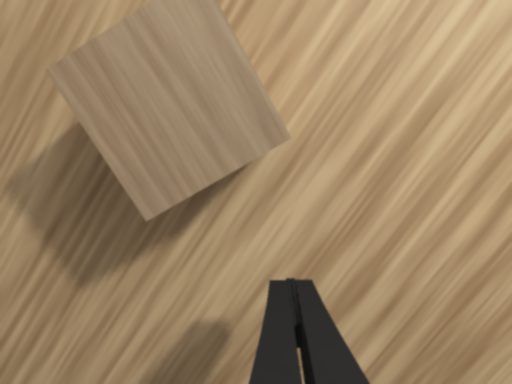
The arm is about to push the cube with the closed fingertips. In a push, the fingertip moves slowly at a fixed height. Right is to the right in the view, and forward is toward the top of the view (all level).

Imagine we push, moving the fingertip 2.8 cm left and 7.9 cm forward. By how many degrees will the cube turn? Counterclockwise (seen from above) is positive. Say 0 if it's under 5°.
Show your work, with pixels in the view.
The push goes from (289, 289) to (218, 94).
In the view, it goes mostly up.
The center of mass is at (188, 108). Projected to the push's height, it's at (179, 106).
The push's line passes right of the center of mass.
Pushing up, right of the center of mass, turns it counterclockwise.
Answer: 24
